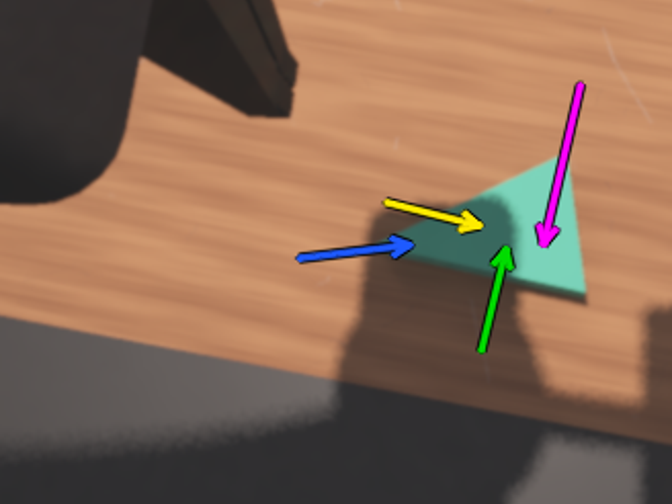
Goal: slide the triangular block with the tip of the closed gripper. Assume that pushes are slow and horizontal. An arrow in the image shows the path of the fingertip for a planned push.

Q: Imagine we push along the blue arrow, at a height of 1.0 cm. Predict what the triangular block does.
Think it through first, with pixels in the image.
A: The push goes from [300, 258] to [409, 245].
In the image, it goes mostly right.
The center of mass is at [509, 233].
The push's line passes through the center of mass.
Pushing right, through the center of mass, slides it with almost no turn.
Answer: It slides along with almost no turn.
